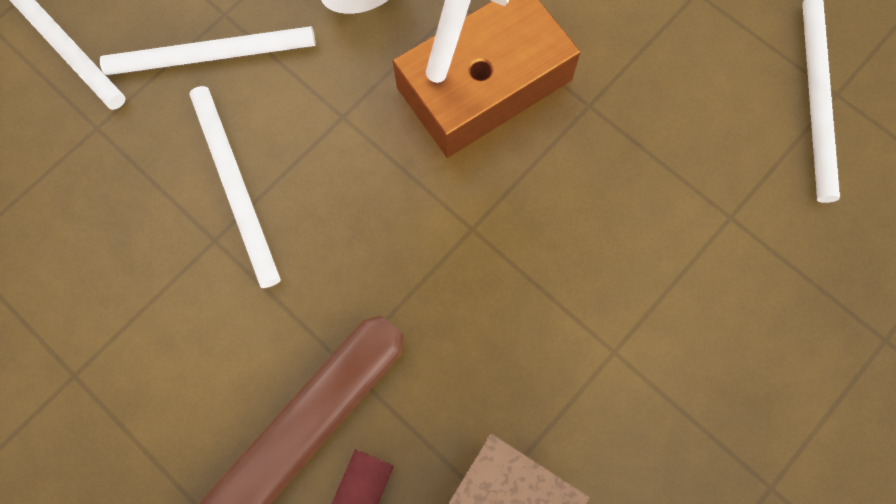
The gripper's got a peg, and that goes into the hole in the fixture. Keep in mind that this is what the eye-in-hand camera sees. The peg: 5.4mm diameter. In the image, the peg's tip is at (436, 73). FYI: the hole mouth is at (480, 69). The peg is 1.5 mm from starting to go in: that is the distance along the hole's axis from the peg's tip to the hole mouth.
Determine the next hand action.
Tilt the peg's top 10.5° to the left, pivoting on its lower end. Move the peg 12 mm to the right and 2 mm further from the camera. Then guide it straight in.
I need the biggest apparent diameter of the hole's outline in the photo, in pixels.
22
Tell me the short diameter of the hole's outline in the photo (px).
19
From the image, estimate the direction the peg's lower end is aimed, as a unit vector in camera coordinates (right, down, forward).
[-0.17, 0.29, 0.94]
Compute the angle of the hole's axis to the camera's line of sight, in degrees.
29.2
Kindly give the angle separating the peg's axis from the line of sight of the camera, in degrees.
31.2
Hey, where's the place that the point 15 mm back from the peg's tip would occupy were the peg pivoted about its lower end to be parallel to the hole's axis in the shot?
(434, 42)
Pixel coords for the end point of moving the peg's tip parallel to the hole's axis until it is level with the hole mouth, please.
(436, 75)
